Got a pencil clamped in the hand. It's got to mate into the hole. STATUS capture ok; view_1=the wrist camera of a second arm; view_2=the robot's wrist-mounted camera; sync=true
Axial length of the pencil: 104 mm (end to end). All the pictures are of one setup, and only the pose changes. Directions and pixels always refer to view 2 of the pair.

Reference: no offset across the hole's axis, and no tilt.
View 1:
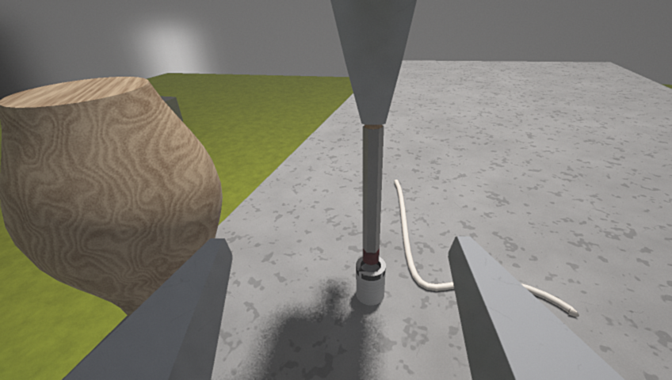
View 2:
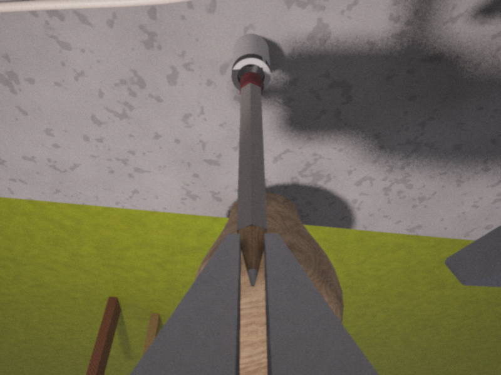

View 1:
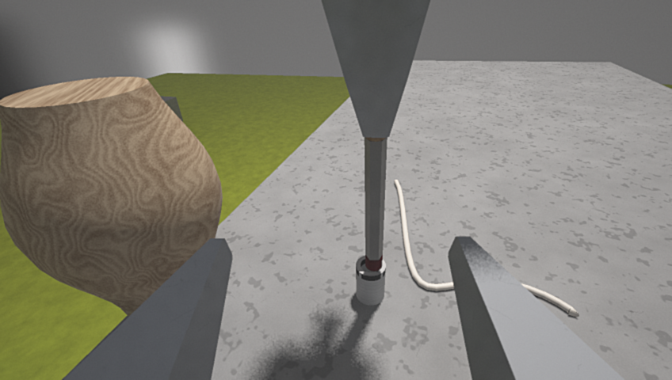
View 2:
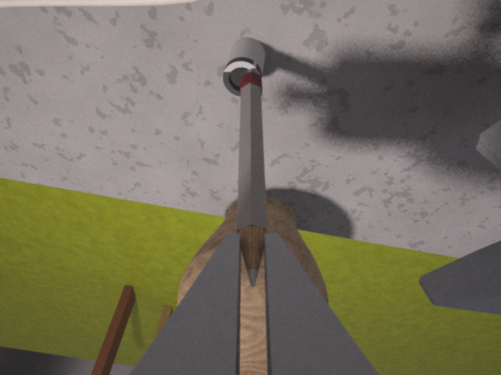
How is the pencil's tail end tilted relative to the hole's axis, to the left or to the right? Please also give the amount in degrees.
5.8 deg right
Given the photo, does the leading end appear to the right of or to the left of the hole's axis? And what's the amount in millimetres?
4.4 mm right
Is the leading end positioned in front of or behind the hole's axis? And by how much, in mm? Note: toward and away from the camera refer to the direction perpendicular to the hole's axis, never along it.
3.0 mm in front
